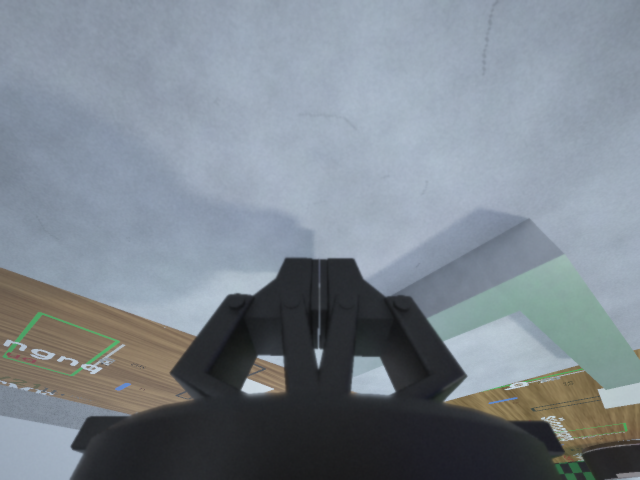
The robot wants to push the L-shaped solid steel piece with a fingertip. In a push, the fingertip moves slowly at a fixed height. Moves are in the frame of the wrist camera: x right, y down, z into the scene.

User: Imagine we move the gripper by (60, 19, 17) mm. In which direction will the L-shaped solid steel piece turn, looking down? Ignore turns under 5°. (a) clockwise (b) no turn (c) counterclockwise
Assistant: b
